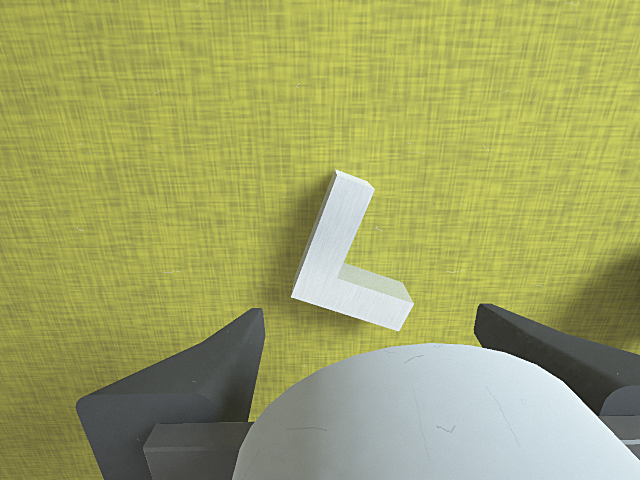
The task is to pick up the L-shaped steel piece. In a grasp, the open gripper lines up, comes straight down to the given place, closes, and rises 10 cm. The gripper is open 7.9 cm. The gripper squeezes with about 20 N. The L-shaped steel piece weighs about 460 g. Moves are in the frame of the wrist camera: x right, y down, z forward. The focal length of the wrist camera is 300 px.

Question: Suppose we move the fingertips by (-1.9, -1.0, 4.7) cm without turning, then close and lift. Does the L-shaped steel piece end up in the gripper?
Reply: No

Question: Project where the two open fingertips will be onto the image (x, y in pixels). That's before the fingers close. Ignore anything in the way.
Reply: (246, 279) and (394, 276)
